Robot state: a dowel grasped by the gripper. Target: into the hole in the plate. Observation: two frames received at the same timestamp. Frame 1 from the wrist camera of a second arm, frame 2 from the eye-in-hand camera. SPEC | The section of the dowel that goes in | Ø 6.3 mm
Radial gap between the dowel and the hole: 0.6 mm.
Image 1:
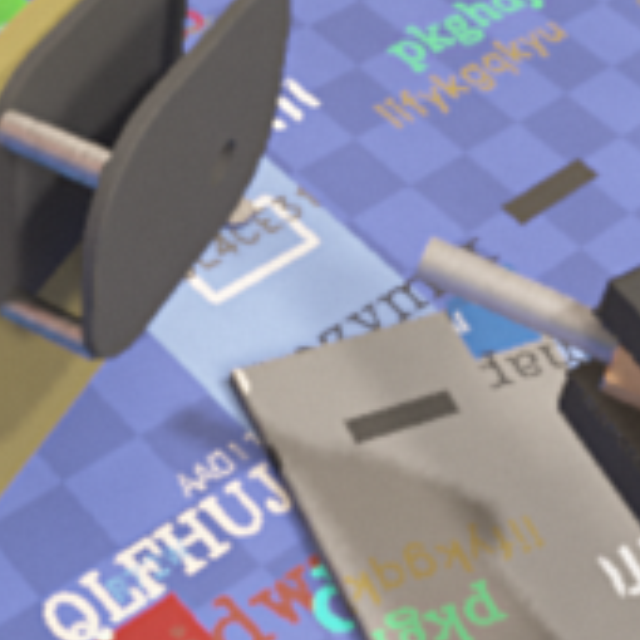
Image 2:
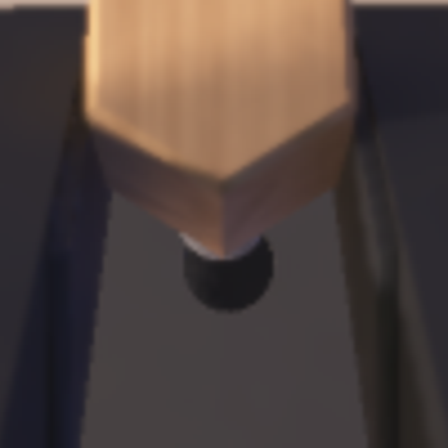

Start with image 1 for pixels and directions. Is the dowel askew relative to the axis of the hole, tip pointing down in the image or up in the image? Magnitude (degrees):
0°
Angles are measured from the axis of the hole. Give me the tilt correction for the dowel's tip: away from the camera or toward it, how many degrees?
Away from the camera, 2°
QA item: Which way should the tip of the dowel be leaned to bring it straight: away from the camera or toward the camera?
The tip should be leaned 2° away from the camera.
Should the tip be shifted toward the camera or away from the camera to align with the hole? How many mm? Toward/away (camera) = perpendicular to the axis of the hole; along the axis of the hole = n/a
0.2 mm away
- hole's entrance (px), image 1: (222, 163)
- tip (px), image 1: (424, 256)
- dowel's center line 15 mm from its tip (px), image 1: (521, 300)
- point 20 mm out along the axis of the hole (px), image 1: (345, 216)
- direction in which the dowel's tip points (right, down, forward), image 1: [-0.87, -0.40, 0.28]
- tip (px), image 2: (222, 209)
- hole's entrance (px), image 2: (228, 262)
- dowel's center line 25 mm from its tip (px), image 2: (222, 136)
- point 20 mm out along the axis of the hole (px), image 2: (221, 227)
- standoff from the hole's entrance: 32.9 mm
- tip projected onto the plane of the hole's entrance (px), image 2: (233, 270)
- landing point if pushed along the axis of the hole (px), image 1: (220, 167)
